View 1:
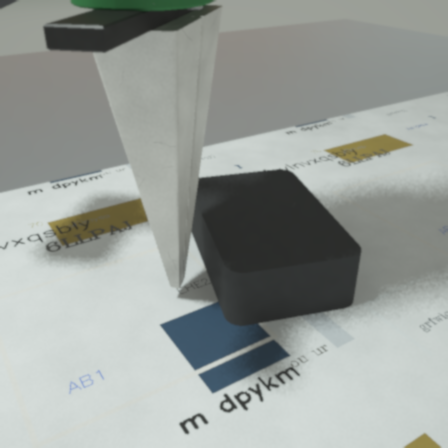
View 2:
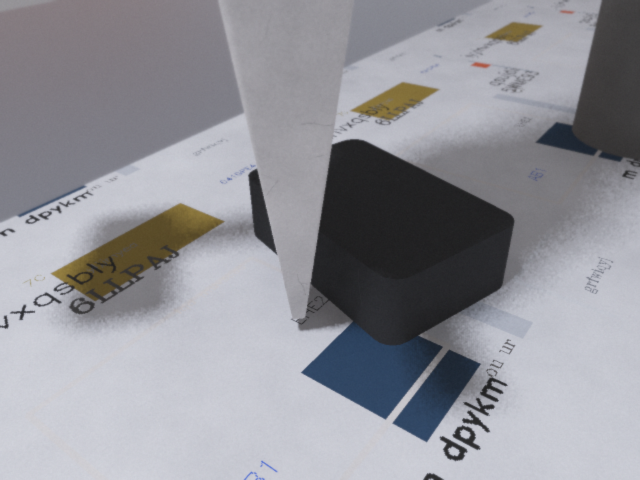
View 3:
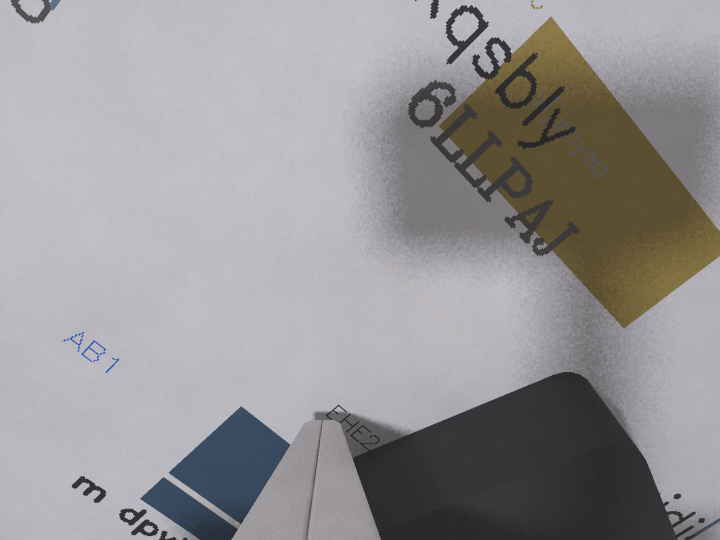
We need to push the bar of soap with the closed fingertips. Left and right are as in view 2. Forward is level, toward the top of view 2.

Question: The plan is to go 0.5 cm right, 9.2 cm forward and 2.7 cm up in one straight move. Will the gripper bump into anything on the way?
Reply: Yes.
